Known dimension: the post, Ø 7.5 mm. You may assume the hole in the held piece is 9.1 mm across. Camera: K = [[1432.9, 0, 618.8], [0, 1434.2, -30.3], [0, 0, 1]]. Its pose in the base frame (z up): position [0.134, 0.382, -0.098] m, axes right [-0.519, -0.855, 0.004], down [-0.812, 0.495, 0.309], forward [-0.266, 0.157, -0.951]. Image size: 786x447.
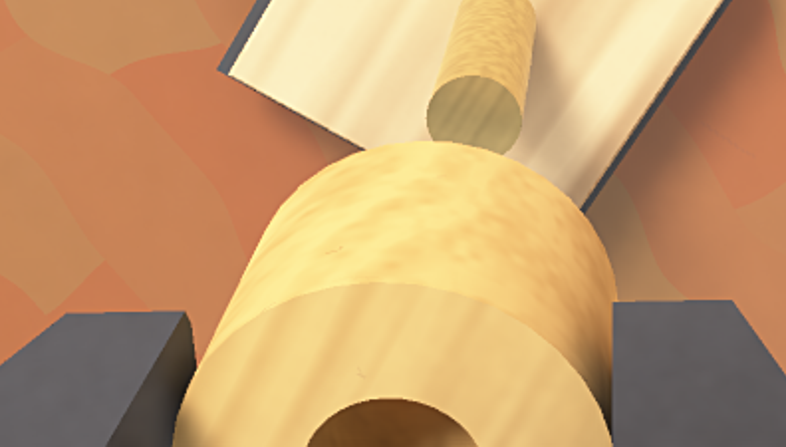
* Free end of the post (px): (474, 119)
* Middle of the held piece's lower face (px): (434, 305)
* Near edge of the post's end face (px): (483, 76)
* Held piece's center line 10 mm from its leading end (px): (410, 408)
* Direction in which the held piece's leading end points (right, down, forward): [0.01, -0.32, 0.95]
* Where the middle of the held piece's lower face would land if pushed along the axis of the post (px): (477, 112)
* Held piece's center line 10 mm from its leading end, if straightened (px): (412, 406)
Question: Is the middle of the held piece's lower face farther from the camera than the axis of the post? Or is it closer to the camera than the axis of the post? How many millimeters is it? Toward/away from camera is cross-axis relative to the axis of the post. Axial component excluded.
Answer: 0.7 mm closer
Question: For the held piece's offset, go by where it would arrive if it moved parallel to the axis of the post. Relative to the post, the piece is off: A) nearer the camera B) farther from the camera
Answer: A
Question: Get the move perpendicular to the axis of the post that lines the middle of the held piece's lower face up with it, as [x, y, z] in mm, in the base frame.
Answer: [-0.3, 0.6, 0.0]
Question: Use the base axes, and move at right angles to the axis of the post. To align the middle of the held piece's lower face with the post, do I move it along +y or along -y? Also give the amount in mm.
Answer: 0.6 mm +y
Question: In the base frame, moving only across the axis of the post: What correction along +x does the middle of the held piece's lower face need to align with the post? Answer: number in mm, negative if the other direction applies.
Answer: -0.3
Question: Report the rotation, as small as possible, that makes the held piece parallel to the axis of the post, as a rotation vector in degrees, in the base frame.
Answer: [1, 0, 0]
